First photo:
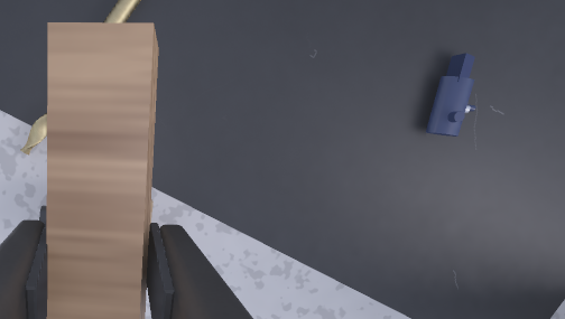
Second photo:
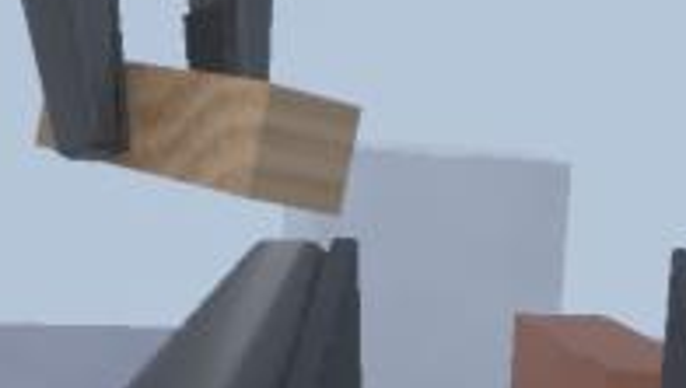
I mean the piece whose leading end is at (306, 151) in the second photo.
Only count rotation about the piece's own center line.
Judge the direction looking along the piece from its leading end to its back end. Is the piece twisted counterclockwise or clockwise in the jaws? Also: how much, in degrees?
9 deg clockwise
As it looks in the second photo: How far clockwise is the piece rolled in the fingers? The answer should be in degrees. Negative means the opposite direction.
9
